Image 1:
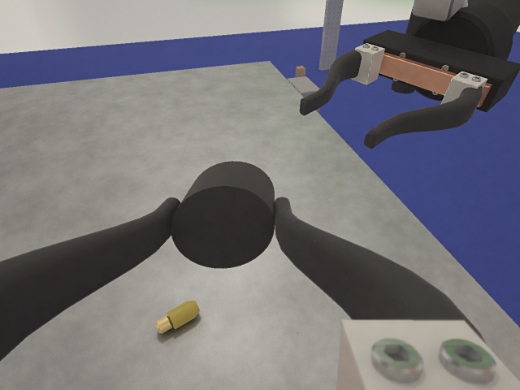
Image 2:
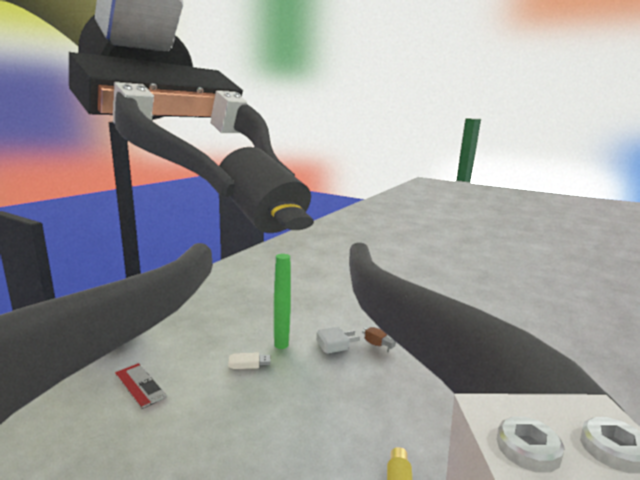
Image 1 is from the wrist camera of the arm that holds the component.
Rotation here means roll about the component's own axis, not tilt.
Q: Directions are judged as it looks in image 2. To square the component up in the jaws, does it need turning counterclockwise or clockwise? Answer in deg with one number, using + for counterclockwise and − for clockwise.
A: 11
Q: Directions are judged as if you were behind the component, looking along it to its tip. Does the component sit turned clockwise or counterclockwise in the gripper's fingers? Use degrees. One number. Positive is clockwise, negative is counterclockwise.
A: -11
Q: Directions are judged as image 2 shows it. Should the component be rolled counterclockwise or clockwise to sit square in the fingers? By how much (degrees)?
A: Counterclockwise, 11 deg
